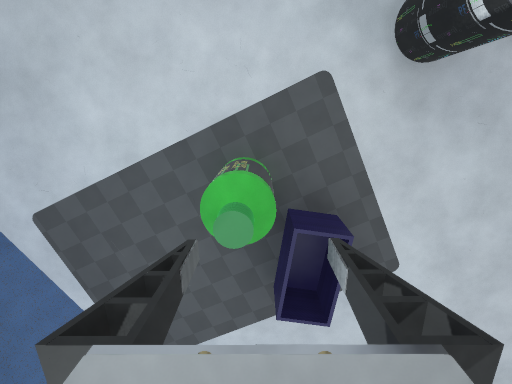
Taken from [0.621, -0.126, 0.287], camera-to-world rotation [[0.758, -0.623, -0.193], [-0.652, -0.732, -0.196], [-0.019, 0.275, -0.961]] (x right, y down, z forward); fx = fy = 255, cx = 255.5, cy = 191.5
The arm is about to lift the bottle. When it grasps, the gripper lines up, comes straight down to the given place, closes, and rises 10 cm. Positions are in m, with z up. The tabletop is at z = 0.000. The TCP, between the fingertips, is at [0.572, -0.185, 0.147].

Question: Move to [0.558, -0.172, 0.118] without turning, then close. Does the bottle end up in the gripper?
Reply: Yes
